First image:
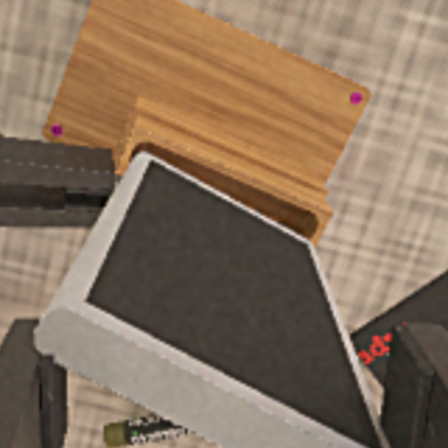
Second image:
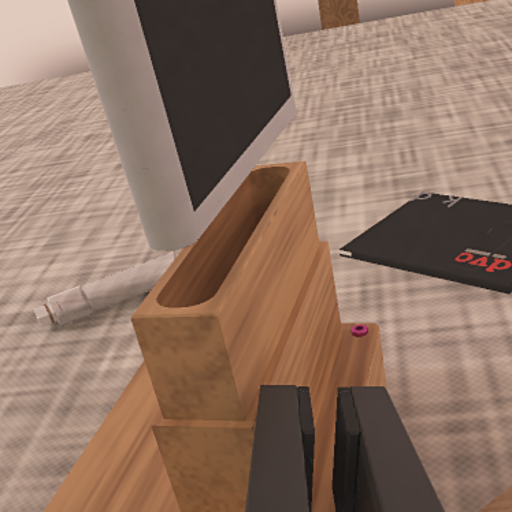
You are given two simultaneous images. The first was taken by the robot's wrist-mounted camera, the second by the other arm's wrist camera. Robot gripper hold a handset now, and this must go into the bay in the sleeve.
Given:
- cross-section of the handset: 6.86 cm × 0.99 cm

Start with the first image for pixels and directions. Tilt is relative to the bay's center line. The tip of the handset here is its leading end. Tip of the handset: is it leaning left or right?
Right.
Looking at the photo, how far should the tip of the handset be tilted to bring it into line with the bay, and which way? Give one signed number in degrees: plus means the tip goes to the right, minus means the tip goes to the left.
-3°
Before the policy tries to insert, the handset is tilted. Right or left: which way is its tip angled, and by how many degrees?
Right, 3 degrees
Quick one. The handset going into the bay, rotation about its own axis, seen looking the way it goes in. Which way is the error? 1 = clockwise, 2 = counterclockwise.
1
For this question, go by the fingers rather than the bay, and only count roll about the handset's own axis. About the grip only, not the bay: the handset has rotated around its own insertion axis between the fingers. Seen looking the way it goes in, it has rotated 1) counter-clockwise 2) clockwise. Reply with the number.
2
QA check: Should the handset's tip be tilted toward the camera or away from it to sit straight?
The tip should be tilted 2° toward the camera.
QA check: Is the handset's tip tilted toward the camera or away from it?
The tip is tilted 2° away from the camera.
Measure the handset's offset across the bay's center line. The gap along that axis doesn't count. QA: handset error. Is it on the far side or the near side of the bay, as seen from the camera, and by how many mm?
Far side, 2.3 mm
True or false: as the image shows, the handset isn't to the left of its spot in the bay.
False
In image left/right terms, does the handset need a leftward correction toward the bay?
No
